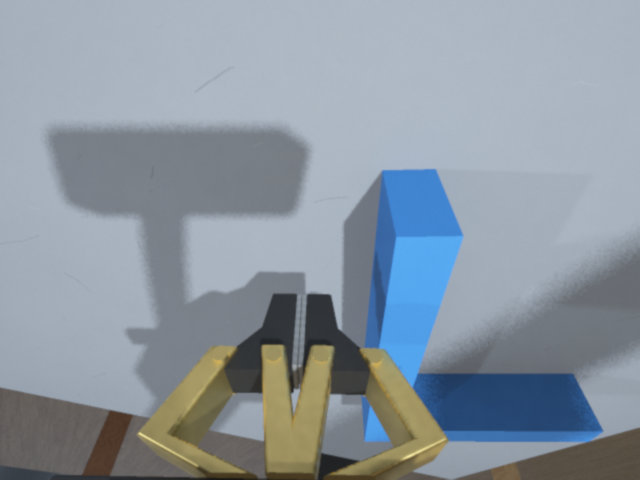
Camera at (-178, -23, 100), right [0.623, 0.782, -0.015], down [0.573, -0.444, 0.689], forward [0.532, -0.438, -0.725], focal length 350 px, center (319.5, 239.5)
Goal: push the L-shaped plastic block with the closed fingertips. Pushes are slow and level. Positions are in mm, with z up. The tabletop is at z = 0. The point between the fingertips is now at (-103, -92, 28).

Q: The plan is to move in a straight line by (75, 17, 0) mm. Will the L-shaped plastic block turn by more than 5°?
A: Yes.
